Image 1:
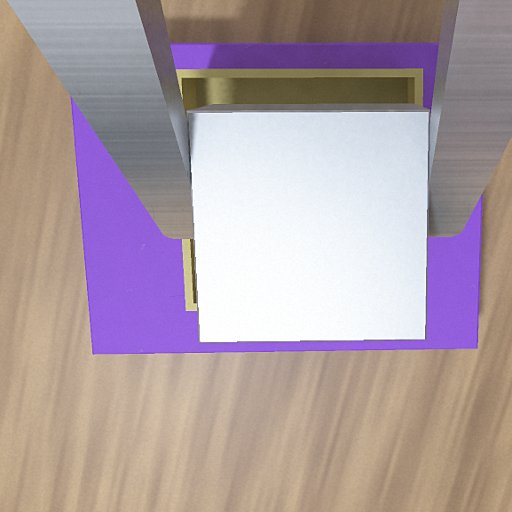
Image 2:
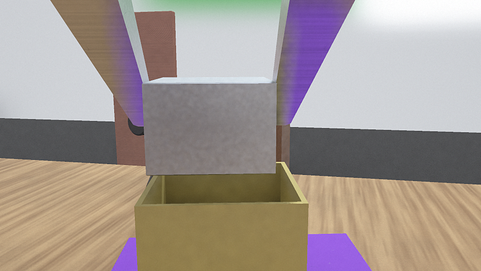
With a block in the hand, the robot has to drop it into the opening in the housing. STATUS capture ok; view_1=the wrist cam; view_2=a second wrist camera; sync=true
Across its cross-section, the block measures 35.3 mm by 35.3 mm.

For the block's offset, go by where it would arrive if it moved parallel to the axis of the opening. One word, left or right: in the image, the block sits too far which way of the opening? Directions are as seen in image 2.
left

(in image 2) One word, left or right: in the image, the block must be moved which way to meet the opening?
right

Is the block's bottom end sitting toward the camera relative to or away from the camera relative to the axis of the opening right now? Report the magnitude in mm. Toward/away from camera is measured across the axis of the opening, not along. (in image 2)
Away, 0.9 mm

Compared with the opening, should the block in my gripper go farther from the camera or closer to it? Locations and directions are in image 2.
It should go closer to the camera.

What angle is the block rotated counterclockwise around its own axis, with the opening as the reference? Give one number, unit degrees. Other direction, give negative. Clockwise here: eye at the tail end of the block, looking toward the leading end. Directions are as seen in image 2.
0.0

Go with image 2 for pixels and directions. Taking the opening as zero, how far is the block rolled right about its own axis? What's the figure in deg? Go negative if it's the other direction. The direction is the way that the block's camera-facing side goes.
0.0
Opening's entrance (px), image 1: (301, 193)
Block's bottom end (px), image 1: (315, 203)
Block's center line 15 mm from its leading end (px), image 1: (313, 218)
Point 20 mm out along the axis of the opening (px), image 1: (295, 211)
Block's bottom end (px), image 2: (213, 159)
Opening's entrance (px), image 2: (222, 180)
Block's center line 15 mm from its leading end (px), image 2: (212, 112)
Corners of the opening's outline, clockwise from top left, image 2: (164, 164), (280, 162), (301, 201), (141, 204)
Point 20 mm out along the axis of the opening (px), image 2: (221, 117)
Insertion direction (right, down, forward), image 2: [0.00, 0.98, 0.18]
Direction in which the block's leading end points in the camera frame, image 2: [0.00, 0.98, 0.18]
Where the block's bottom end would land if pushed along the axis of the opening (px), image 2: (213, 179)
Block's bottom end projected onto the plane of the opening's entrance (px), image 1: (316, 197)

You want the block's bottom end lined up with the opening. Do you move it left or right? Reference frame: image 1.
Left
